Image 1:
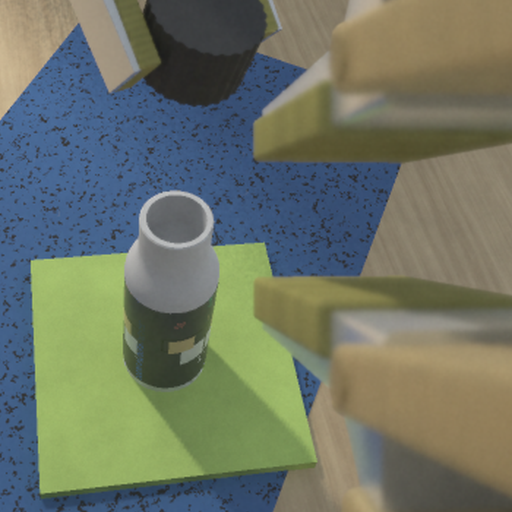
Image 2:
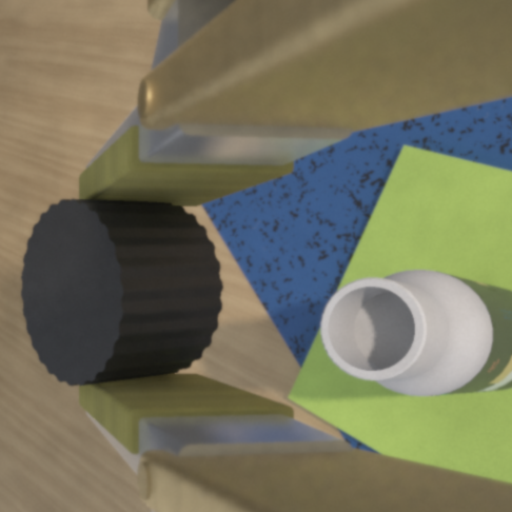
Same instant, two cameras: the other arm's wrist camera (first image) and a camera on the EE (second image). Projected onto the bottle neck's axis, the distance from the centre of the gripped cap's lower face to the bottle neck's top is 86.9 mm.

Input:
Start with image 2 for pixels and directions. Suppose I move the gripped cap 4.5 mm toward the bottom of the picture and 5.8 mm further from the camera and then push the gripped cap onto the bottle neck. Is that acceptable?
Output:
No. That move goes the wrong way. Swing the gripped cap's tail end 7° toward the top of the picture and 11° nearer to the camera, pivoting on its leading end. Move the gripped cap 4.5 mm toward the bottom of the picture and 5.8 mm nearer to the camera. Then guide it straight on.
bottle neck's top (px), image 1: (176, 218)
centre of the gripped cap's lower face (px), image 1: (188, 60)
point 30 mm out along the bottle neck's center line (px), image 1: (181, 167)
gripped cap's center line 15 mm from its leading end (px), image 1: (201, 26)
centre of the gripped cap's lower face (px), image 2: (159, 287)
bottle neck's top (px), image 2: (369, 328)
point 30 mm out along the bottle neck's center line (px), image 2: (318, 324)
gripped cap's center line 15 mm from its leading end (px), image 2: (99, 291)
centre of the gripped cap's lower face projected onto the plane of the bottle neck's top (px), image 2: (350, 310)
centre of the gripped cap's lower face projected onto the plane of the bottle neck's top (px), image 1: (173, 233)
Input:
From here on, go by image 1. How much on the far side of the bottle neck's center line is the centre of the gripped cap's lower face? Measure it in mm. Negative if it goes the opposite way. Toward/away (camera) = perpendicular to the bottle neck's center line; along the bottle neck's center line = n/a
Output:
-7.3
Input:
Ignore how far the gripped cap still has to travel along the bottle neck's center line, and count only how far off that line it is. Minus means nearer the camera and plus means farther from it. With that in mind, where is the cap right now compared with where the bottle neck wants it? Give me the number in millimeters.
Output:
-7.3 mm
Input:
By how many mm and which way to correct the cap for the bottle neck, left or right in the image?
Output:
0.9 mm right
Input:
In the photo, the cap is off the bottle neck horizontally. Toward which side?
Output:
The left side
